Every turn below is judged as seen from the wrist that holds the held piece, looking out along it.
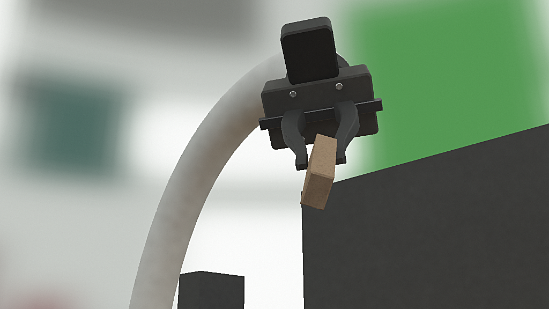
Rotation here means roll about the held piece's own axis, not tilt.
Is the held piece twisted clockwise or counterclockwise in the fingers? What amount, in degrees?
25 degrees counterclockwise
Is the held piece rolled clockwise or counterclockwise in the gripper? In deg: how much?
25 degrees counterclockwise
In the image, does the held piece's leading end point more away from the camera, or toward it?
Toward
